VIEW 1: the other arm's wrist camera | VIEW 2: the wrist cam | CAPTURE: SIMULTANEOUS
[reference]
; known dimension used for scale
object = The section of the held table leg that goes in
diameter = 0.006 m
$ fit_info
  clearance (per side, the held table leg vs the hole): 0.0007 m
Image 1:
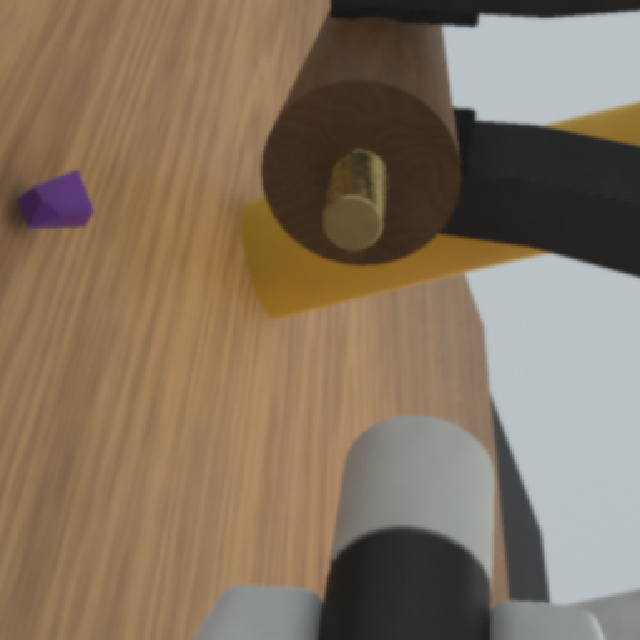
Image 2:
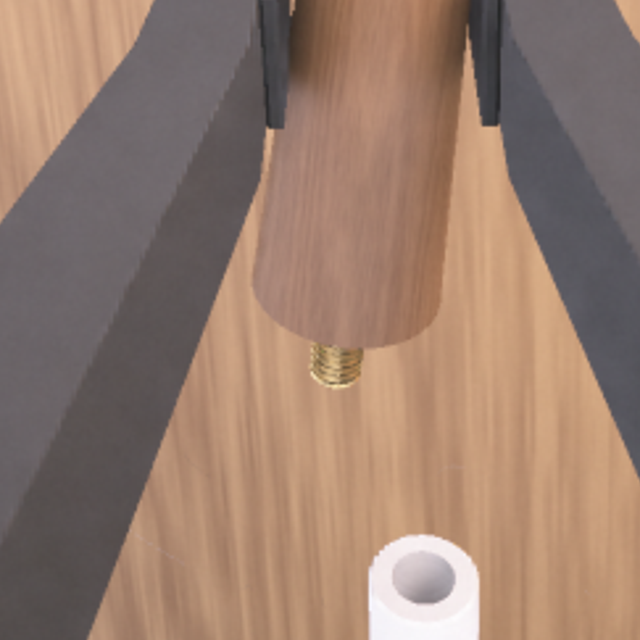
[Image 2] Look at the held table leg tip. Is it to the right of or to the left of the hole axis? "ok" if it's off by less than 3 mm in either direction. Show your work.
Tip at [335, 371], hole at [423, 577]
Gap along the axis ≈ 23.0 mm
Pushed straight in, it lands at [341, 519]
Its miss has a component of 80.4 px to the left
Scale that way ≈ 8.49 px/mm
Offset = 80.4 / 8.49 = 9.5 mm
Final answer: Left
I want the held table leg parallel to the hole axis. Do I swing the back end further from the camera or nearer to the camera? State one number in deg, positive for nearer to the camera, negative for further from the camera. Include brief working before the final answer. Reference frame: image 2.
If it were straight, the held table leg would be seen about 48° from end-on
It's seen about 50° from end-on
Its back end leans 50 - 48 = 2° further from the camera, so its tip points nearer to the camera
Final answer: 2
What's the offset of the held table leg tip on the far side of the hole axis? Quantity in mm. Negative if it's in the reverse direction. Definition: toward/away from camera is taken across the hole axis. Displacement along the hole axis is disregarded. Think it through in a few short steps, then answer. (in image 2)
Image 2: tip at [335, 371], hole at [423, 577]
Image 1: tip at [352, 223], hole at [419, 471]
Let g be the gap along the axis, d the offset away from image 2's camera, and s the offset to the right in image 2
s ≈ -9.5 mm
In image 2 it looks 20.9 mm out along the axis: 0.65 g + 0.76 d + 0.03 s = 20.9
In image 1 it looks -8.5 mm across the axis (right is positive): -1.0 d + 0.03 s = -8.5
Solving: g = 23.0 mm, d = 8.2 mm
Final answer: 8.2
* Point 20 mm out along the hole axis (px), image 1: [432, 329]
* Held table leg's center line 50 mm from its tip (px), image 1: [379, 59]
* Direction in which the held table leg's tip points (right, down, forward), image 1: [-0.07, 0.31, -0.95]
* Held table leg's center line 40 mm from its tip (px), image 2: [374, 62]
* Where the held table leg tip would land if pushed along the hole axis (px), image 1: [324, 374]
